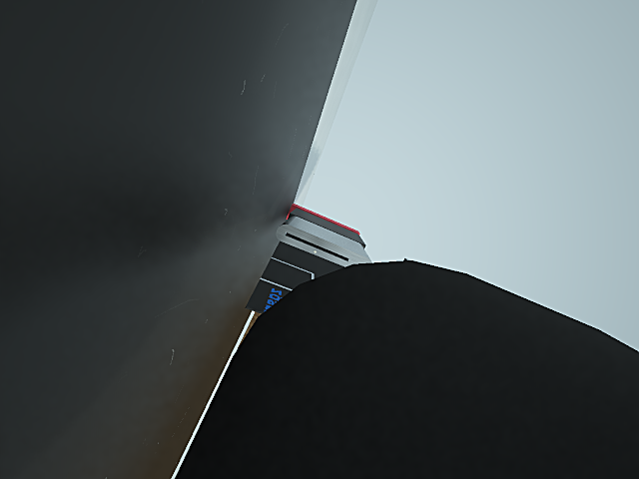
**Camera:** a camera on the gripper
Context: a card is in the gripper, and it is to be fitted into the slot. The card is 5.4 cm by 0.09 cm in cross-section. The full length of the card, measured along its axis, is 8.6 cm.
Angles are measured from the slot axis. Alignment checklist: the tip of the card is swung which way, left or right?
left
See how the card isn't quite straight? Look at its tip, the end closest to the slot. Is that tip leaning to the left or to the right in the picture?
Left
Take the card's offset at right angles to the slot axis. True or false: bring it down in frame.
True
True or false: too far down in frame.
False
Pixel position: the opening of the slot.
[317, 247]
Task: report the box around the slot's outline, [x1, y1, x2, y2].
[285, 232, 348, 261]
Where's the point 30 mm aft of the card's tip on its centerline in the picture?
[317, 273]
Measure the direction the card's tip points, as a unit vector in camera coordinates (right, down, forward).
[-0.02, -0.25, 0.97]
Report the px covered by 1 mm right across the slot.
1.2
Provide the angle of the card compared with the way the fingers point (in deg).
1°
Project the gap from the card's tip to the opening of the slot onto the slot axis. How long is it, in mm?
Can't tell exactly from nearly end-on: about 27 to 49 mm. A side view would settle it.
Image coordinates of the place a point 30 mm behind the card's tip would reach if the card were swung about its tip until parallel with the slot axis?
[315, 271]
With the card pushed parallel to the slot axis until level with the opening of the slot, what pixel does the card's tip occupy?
[318, 244]
